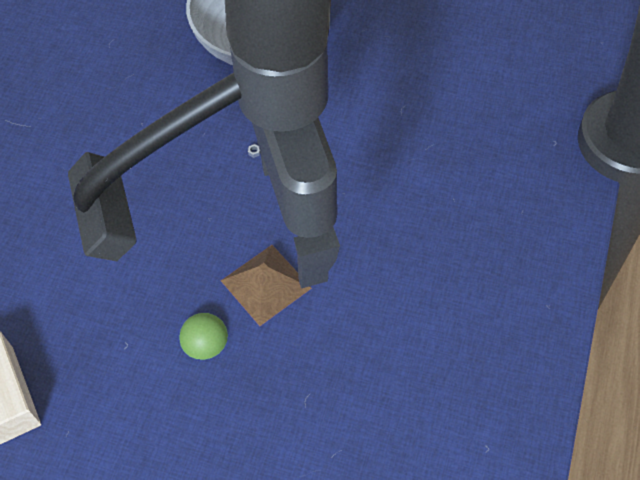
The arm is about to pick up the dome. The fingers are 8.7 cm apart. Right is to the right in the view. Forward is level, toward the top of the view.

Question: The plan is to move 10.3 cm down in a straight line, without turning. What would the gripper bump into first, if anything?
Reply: Nothing
